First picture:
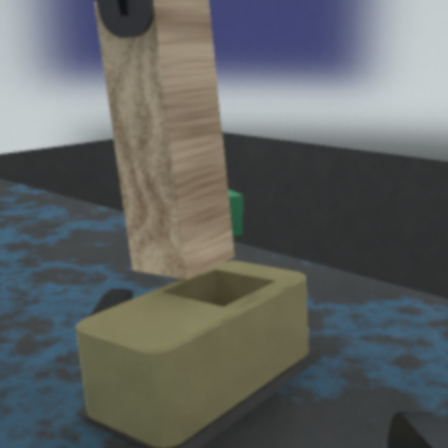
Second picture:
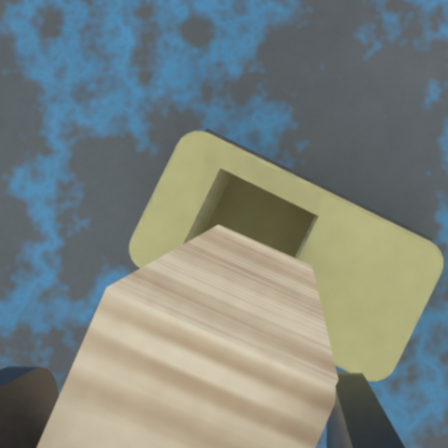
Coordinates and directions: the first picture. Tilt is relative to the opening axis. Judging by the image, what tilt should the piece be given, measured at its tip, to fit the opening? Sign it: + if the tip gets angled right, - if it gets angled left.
-2°

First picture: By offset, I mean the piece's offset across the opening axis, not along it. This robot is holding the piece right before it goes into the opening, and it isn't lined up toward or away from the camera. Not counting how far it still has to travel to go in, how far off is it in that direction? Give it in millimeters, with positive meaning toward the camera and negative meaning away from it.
-4.0 mm

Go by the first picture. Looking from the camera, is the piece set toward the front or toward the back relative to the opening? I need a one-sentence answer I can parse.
It is set toward the back.

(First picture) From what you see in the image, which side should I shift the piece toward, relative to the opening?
The right

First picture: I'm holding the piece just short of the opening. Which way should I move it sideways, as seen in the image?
Right.
